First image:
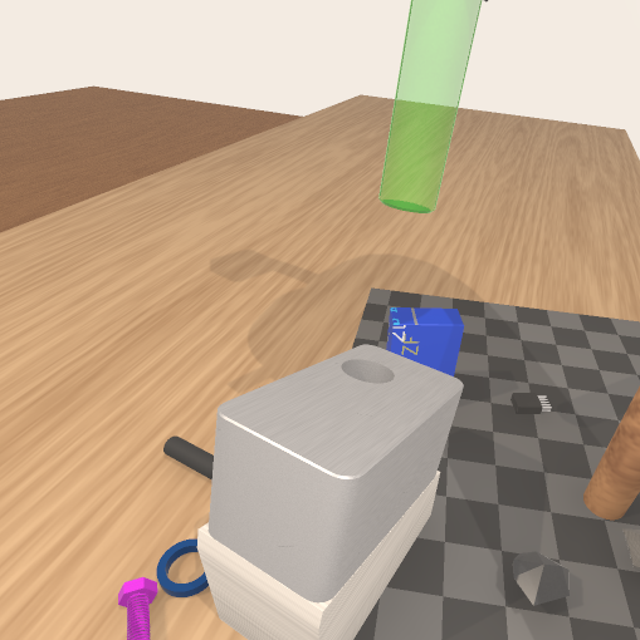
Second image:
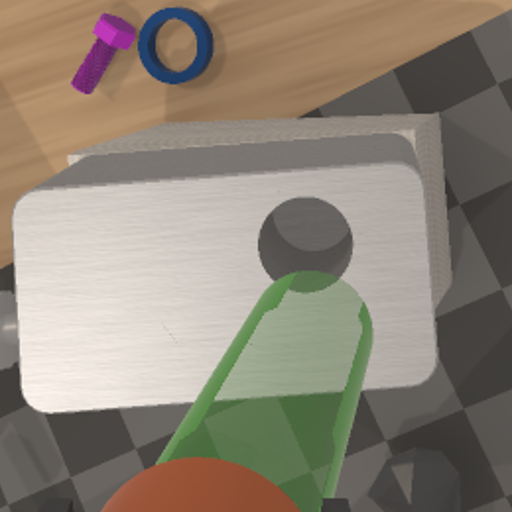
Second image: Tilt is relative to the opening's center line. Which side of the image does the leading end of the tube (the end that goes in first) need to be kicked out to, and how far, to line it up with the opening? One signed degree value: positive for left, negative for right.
6.1°
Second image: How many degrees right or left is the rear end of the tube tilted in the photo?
6.1° left.
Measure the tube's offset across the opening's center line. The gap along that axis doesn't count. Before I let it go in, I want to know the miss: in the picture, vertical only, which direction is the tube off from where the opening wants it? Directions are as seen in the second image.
Up
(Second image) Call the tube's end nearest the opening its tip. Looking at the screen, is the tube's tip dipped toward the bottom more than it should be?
No
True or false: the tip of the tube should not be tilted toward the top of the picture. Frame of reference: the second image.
True
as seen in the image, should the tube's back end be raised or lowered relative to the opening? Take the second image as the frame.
it should be raised.
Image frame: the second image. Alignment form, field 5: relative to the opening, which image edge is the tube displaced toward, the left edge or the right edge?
Right edge
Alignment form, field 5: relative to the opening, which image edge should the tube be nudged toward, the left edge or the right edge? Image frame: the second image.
Left edge
